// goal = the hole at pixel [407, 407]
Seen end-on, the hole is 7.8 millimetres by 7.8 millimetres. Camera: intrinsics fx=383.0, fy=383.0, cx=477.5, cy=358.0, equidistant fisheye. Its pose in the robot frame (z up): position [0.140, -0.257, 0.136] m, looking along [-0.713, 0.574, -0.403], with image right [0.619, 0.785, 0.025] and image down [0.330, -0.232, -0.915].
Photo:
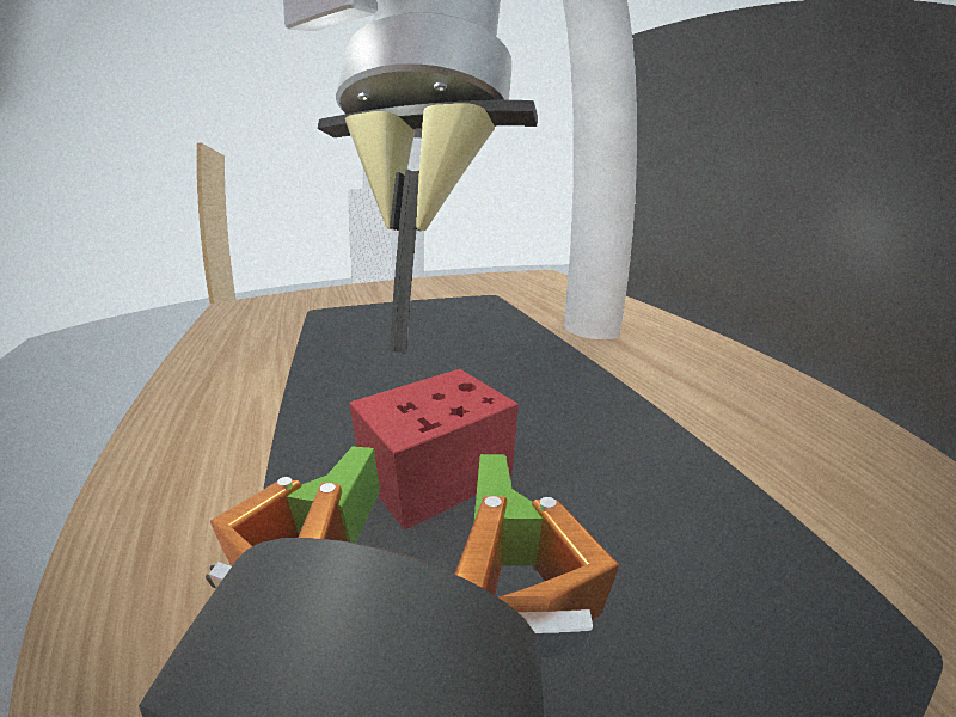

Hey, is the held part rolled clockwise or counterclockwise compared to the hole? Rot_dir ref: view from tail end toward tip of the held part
clockwise
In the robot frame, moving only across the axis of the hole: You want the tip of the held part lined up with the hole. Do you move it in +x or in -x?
+x
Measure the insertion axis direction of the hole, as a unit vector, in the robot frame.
[0.00, 0.00, -1.00]
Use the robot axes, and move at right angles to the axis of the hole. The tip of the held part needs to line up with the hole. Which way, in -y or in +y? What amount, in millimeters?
-y, 1.3 mm
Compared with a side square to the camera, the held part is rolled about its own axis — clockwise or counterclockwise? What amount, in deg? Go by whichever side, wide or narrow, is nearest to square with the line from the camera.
Unclear from this view: probably between 16 degrees clockwise and 19 degrees counterclockwise. I'd look again from closer, or from another side.
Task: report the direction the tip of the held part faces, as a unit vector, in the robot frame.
[0.13, -0.19, -0.97]
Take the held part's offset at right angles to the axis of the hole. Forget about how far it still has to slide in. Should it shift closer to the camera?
Yes
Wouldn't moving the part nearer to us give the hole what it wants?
Yes
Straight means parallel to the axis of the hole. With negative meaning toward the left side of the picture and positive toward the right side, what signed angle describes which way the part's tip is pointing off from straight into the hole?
-6°
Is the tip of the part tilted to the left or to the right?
The tip is tilted to the left.
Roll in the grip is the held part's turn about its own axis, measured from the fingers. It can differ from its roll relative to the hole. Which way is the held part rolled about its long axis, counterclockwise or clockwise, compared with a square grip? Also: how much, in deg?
Can't tell exactly from this view: somewhere between 13 degrees counterclockwise and 48 degrees counterclockwise. I'd look again from closer, or from another side.
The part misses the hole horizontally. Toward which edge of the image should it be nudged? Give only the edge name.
right
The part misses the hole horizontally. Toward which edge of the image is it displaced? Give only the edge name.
left
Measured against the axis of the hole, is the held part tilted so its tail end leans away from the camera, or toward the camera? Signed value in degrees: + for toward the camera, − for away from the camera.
-11
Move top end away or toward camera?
toward
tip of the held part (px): (398, 351)
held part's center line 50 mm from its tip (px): (407, 237)
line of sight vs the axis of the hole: 59 degrees
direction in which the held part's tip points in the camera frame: [-0.09, 0.98, 0.19]
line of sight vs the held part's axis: 79 degrees
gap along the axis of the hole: 24.7 mm
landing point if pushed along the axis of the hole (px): (401, 399)
